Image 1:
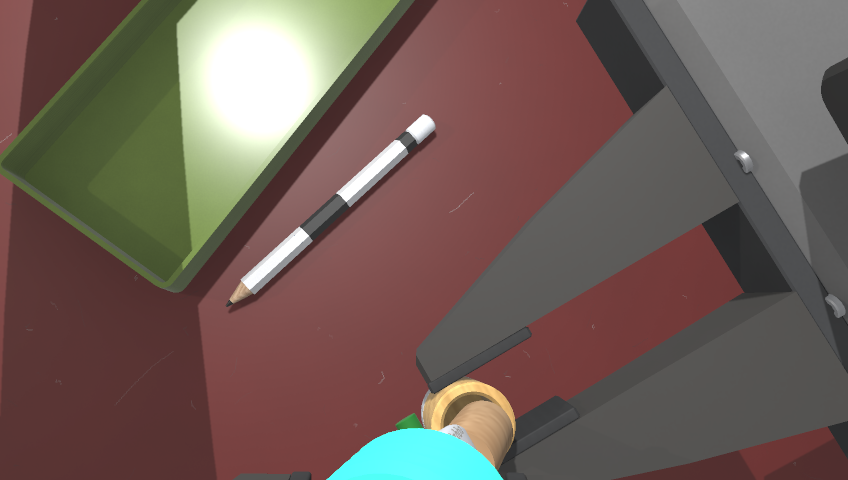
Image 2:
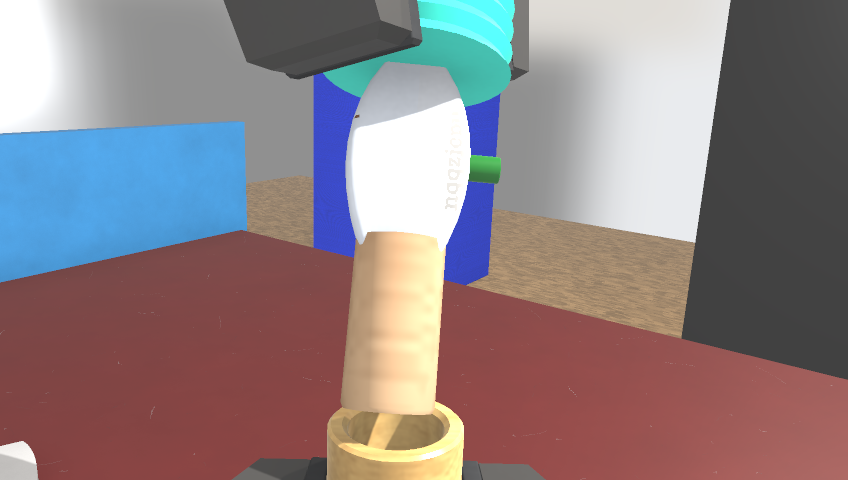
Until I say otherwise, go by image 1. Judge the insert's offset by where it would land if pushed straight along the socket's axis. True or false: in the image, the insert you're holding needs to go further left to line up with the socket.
True
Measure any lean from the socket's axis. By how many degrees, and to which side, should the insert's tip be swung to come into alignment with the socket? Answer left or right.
21 degrees, left
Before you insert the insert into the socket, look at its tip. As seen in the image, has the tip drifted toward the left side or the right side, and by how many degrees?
The right side, 21 degrees
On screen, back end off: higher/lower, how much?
Lower, 9°
